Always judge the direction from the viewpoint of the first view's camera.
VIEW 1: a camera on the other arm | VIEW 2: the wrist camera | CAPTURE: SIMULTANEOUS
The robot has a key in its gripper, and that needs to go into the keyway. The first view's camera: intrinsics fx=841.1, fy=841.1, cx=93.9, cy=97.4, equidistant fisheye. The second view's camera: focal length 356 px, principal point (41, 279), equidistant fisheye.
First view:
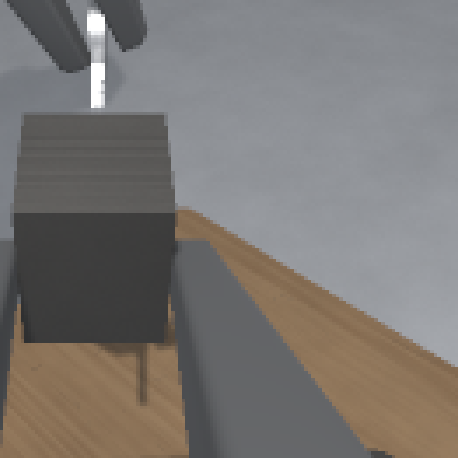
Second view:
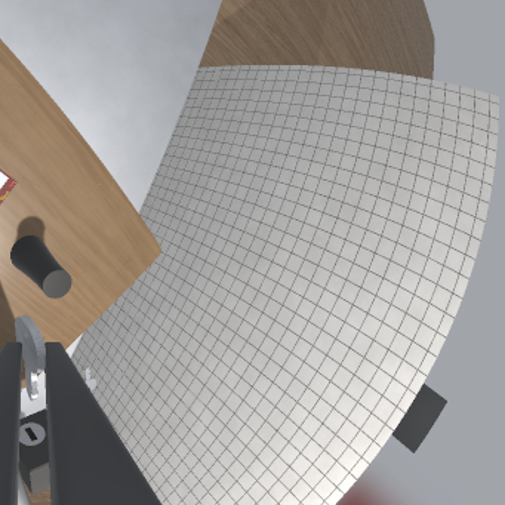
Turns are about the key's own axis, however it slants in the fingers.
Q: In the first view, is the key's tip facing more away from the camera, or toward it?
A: Toward

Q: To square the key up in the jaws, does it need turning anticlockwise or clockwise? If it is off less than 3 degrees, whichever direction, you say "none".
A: Anticlockwise
